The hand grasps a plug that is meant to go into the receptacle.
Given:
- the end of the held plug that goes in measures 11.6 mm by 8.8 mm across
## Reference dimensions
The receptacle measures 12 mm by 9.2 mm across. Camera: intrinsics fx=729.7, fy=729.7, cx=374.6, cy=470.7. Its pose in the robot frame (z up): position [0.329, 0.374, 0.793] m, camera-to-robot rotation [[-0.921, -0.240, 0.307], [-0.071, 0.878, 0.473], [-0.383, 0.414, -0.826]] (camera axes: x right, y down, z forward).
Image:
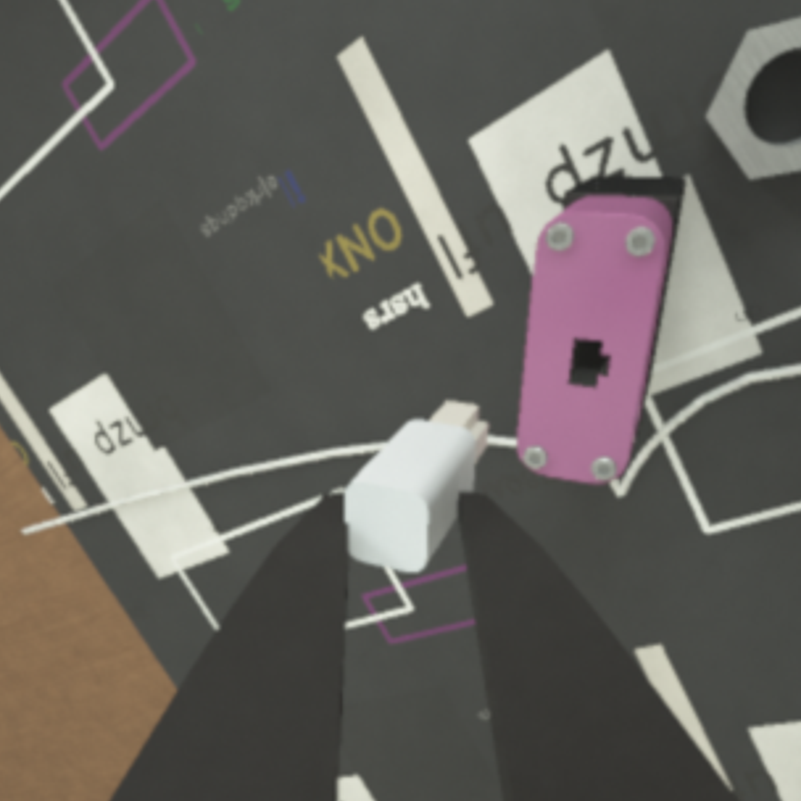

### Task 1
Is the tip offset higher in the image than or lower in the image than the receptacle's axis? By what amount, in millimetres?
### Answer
lower, 3 mm

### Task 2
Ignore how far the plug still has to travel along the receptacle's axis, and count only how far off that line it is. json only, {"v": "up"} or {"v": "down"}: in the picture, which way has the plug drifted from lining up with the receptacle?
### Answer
{"v": "down"}

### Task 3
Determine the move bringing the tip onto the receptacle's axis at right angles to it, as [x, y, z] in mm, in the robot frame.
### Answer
[-17.8, -4.3, 0.0]

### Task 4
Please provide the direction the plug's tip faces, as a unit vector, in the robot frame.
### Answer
[0.00, 0.00, -1.00]

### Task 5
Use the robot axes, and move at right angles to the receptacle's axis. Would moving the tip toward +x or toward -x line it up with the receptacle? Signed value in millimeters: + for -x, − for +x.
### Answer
18

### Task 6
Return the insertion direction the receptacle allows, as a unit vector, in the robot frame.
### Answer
[0.00, 0.00, -1.00]

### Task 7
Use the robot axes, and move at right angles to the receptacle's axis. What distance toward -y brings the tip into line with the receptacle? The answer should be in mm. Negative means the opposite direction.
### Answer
4

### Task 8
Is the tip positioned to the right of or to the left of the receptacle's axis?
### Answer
left
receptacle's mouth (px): (585, 363)
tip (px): (461, 429)
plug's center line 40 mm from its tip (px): (389, 521)
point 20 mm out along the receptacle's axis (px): (572, 389)
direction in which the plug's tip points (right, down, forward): [0.38, -0.41, 0.83]
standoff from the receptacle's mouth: 44 mm
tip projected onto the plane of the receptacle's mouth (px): (511, 365)
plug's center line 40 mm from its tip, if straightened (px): (389, 521)
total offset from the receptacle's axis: 18 mm
